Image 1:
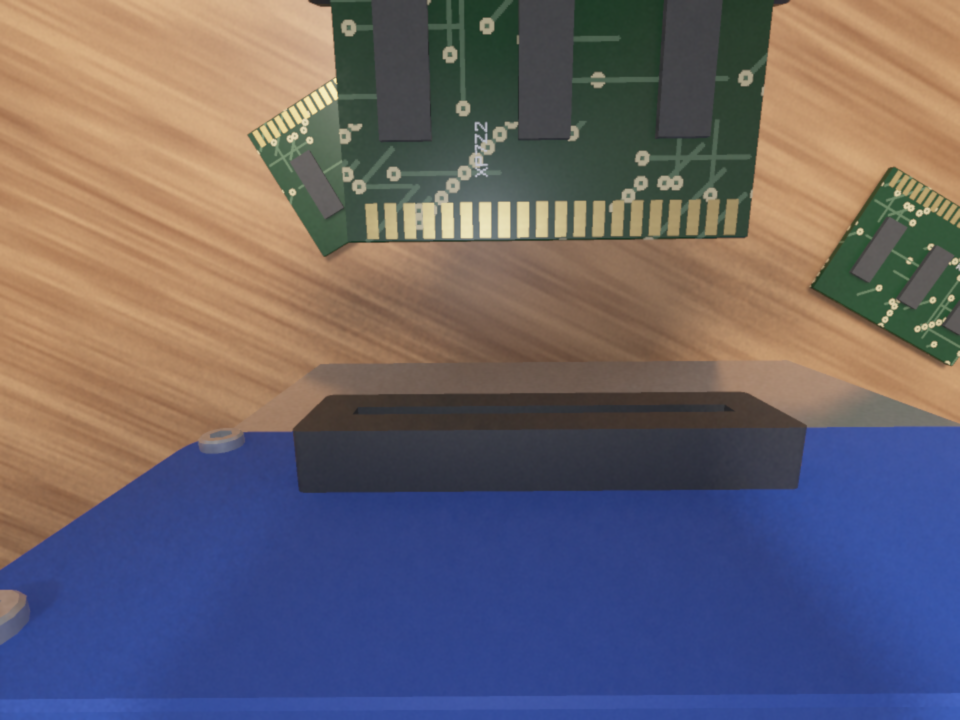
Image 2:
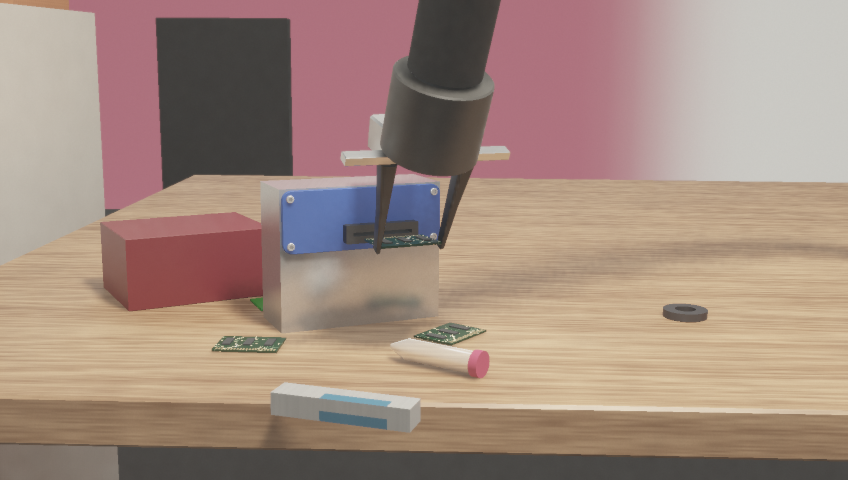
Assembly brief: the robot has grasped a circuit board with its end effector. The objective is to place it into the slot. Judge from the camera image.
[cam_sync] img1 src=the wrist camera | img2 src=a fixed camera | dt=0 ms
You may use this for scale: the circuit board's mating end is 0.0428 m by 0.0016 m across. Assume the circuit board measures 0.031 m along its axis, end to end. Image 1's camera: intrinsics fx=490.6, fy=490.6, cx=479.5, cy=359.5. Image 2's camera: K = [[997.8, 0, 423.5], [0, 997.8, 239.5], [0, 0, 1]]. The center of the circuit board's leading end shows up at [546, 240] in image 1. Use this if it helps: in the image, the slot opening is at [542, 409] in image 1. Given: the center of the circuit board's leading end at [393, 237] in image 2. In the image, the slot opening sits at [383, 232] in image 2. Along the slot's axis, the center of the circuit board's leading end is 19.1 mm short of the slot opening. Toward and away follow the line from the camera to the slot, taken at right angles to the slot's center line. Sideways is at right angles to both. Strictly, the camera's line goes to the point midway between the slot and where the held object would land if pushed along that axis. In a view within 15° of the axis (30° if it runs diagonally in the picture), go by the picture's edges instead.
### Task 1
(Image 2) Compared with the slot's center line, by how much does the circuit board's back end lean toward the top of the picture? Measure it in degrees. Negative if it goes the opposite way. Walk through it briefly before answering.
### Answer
Leading end at [393, 237]
30 mm back along its center line: [411, 245]
If it were straight, that would be at [411, 245]
The difference has a component of 0.4 px toward the top of the picture
At about 1.53 px/mm, that's 0.4 / 1.53 = 0.3 mm
Its back end leans asin(0.3 / 30) = 1° that way, so its leading end points toward the bottom of the picture
Answer: 1

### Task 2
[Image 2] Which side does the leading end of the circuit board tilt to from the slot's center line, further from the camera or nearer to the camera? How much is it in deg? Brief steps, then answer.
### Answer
Leading end at [393, 237]
30 mm back along its center line: [411, 245]
If it were straight, that would be at [411, 245]
The difference has a component of 0.0 px further from the camera
At about 1.37 px/mm, that's 0.0 / 1.37 = 0.0 mm
Its back end leans asin(0.0 / 30) = 0° that way
Answer: 0°
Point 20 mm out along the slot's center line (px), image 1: [546, 232]
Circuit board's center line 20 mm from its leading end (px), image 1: [550, 33]
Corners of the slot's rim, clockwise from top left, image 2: [353, 232], [411, 228], [411, 232], [353, 236]
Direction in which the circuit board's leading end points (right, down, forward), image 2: [-0.41, -0.16, 0.90]
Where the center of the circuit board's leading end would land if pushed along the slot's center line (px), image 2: [383, 233]
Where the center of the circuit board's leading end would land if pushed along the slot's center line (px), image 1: [542, 408]
